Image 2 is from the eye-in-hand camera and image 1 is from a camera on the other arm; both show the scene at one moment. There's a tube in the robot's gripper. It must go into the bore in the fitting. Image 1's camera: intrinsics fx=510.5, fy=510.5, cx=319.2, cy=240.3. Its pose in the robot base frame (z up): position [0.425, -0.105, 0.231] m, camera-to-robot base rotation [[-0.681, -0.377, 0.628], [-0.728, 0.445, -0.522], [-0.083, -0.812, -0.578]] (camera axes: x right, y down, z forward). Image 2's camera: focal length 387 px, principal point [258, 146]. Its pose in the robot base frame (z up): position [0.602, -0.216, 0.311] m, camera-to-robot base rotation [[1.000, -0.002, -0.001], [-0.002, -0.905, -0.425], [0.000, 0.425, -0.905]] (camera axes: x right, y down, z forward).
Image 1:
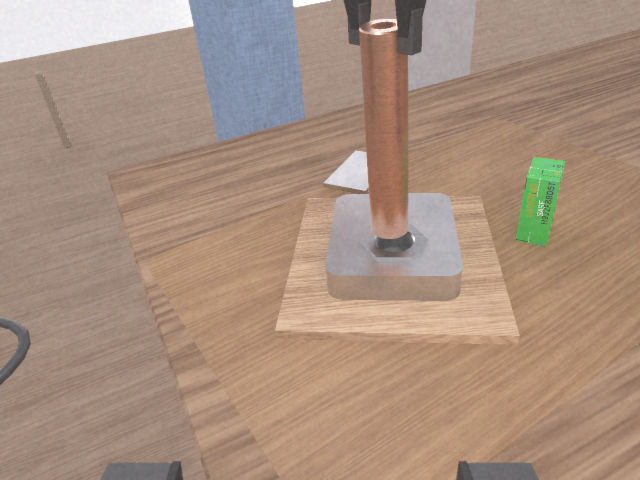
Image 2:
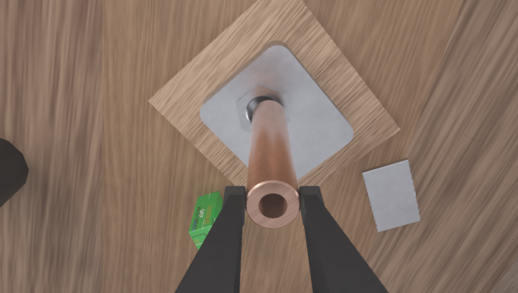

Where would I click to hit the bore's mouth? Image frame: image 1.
[394, 239]
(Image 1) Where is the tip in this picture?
[389, 227]
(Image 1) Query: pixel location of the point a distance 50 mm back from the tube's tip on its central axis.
[387, 160]
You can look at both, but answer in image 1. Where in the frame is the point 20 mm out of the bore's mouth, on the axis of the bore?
[394, 214]
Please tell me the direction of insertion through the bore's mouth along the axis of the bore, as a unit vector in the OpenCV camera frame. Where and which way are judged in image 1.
[0.08, 0.81, 0.58]
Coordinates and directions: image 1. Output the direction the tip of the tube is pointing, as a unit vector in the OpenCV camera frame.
[0.11, 0.79, 0.61]
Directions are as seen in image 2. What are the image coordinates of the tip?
[268, 116]
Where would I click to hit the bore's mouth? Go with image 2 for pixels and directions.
[263, 112]
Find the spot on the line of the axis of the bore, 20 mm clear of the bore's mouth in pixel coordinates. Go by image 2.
[263, 121]
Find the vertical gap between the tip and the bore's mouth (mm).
8.0 mm
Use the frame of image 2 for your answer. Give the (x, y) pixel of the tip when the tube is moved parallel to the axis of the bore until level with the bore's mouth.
[268, 112]
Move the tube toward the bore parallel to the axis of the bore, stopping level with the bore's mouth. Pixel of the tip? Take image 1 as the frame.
[389, 237]
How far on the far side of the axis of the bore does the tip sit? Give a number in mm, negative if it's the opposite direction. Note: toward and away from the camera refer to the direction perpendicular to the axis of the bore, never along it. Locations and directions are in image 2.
0.3
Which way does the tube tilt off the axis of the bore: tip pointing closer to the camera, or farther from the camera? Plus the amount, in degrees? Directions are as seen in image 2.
Farther, 3 degrees
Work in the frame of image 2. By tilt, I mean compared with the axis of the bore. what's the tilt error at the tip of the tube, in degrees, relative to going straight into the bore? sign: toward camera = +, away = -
-3°
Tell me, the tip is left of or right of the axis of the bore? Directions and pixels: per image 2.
Right
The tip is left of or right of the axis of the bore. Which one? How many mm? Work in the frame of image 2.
Right, 4.0 mm
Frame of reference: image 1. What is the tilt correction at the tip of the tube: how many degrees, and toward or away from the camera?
2° toward the camera
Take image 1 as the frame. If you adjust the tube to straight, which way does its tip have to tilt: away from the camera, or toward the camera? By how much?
Toward the camera, 2 degrees
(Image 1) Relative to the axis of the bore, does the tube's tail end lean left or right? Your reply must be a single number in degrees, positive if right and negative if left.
-1
